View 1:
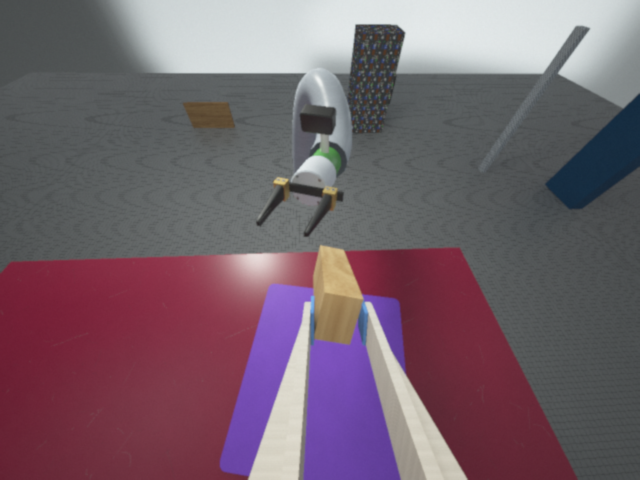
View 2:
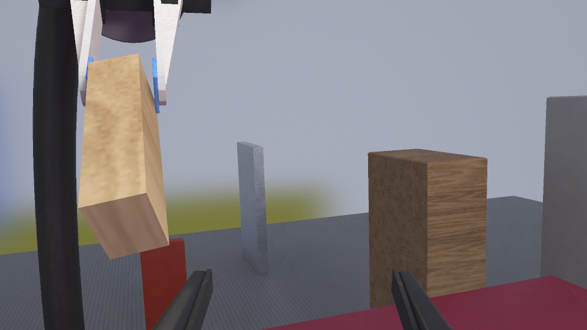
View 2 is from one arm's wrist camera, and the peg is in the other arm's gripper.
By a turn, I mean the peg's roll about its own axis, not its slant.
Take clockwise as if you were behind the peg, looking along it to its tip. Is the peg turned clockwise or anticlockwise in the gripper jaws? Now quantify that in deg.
12° clockwise

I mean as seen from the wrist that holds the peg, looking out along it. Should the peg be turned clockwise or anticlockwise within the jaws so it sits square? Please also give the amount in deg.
12° anticlockwise

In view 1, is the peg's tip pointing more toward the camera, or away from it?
away

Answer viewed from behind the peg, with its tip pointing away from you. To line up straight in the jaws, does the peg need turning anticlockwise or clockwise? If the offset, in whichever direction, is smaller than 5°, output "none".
anticlockwise

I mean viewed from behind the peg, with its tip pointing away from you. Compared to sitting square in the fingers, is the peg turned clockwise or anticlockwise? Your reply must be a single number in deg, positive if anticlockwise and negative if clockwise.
-12
